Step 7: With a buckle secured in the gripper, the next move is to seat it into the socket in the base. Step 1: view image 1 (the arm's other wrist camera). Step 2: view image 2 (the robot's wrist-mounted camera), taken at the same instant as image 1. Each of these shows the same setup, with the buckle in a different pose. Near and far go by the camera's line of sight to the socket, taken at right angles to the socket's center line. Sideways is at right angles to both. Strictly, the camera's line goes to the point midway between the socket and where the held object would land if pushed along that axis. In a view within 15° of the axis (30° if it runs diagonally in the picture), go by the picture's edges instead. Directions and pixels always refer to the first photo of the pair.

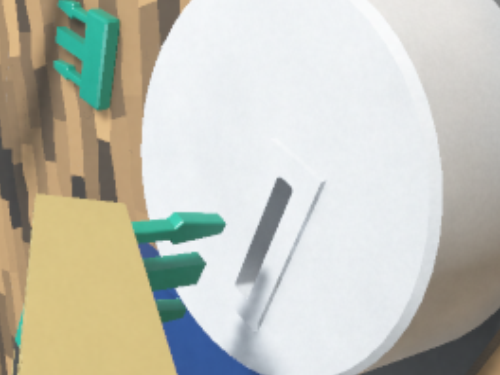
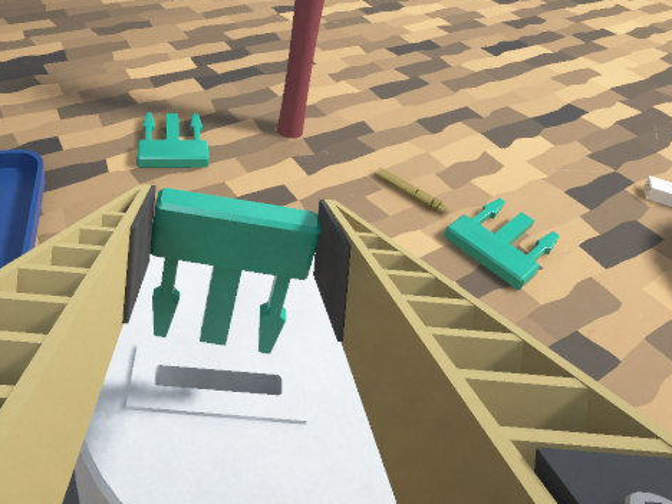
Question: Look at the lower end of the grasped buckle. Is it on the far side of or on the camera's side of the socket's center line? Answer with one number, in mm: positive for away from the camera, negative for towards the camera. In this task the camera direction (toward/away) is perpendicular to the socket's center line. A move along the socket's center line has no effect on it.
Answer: 1.0

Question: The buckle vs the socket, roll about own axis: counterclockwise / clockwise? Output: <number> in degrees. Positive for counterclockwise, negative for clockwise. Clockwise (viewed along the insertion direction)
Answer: -2

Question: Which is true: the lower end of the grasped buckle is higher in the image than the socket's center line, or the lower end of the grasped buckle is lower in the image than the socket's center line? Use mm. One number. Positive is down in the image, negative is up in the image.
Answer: 2.7

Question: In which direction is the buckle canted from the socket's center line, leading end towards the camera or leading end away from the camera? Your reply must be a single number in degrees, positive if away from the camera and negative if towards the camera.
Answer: 2
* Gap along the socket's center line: 19.2 mm

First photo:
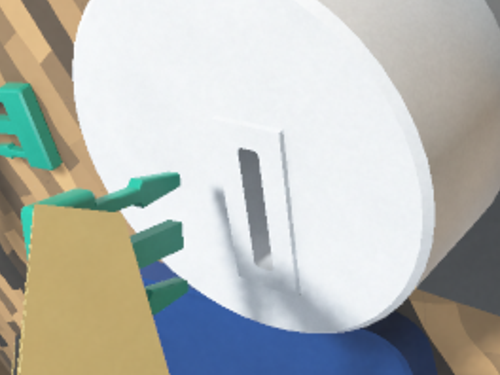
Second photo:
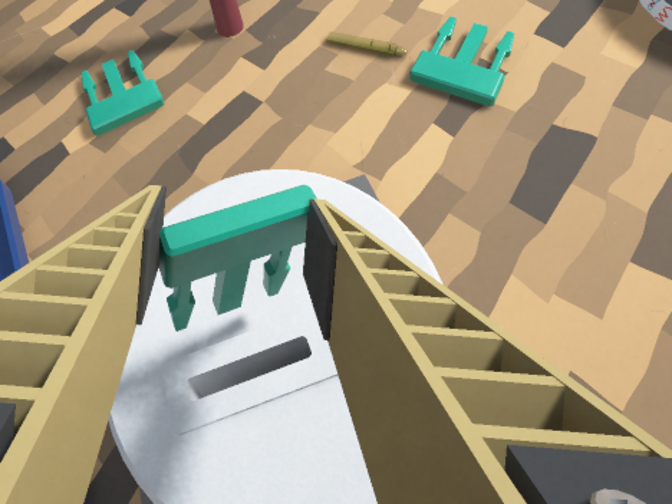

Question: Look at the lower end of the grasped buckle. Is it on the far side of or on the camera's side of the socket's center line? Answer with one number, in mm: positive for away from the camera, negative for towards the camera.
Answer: 8.5

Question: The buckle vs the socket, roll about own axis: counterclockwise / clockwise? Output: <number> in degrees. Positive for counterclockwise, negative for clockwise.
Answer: 7

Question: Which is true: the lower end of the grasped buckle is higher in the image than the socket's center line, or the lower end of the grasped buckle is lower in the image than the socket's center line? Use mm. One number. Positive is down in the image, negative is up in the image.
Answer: -8.6

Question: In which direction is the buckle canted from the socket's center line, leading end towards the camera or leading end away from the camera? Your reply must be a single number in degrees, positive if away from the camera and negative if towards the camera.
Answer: 12
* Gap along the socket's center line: 14.7 mm

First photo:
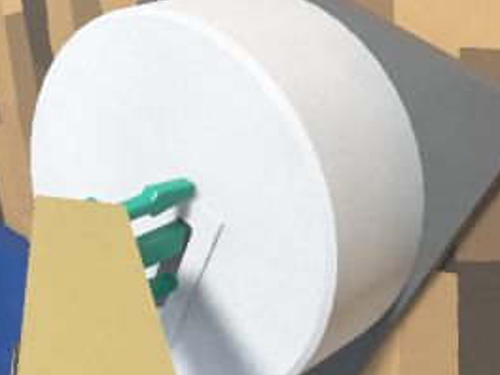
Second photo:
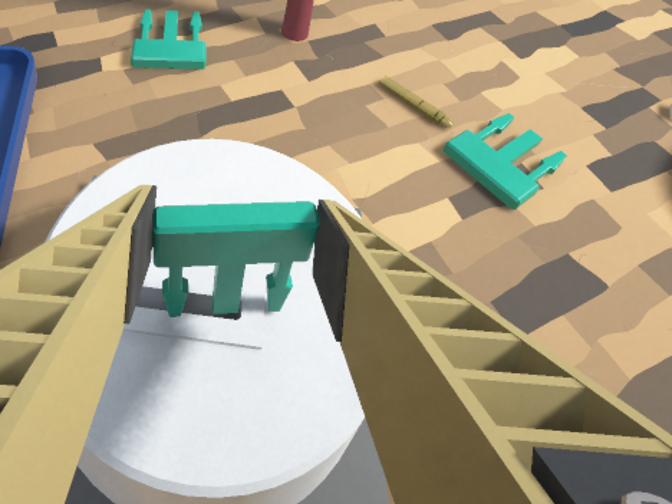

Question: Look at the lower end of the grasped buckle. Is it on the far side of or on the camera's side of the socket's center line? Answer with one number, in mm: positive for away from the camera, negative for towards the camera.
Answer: -10.8

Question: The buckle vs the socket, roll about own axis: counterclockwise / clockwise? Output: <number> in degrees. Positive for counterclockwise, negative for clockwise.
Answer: 11

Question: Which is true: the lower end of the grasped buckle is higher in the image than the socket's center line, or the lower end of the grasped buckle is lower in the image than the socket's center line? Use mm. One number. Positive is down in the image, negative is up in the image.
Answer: -7.3

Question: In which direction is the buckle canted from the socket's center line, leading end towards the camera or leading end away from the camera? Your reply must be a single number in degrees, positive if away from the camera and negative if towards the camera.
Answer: 0
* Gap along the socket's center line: 0.2 mm
